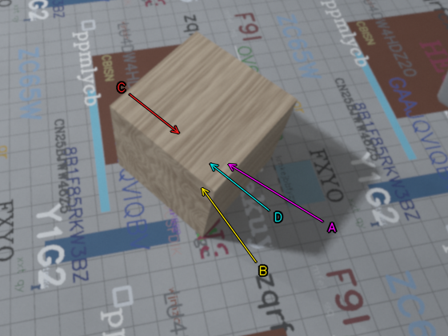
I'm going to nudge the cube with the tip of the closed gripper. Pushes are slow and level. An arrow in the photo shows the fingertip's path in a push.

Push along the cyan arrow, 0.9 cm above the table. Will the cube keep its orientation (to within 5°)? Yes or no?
Yes

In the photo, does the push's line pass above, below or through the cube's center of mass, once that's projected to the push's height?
Through it

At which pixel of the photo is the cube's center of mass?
(199, 135)

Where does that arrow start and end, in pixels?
From (268, 210) to (210, 164)
